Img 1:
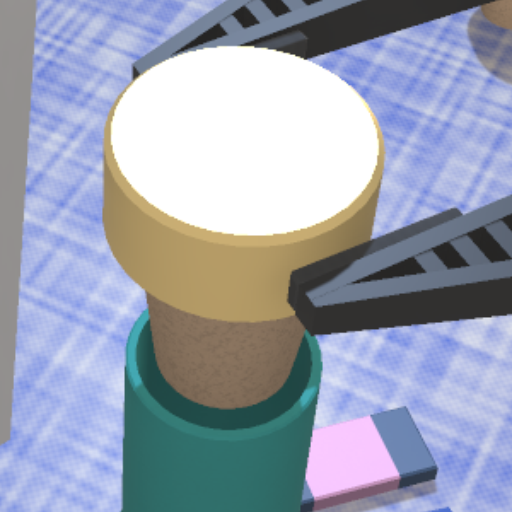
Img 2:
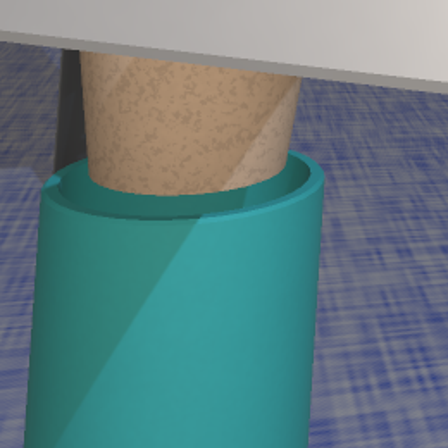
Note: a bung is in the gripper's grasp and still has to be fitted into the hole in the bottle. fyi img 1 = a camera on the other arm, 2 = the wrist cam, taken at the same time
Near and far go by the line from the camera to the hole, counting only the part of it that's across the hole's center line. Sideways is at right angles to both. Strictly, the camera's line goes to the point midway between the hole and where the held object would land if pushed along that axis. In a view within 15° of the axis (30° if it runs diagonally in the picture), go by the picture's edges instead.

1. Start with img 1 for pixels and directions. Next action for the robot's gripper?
It's lined up and straight, so guide it straight in.
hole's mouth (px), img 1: (223, 356)
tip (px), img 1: (224, 351)
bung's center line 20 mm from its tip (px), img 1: (232, 264)
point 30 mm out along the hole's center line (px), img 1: (236, 221)
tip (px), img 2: (190, 165)
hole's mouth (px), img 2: (189, 175)
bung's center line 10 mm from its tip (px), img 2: (196, 77)
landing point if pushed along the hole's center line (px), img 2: (189, 175)
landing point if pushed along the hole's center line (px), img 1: (223, 356)
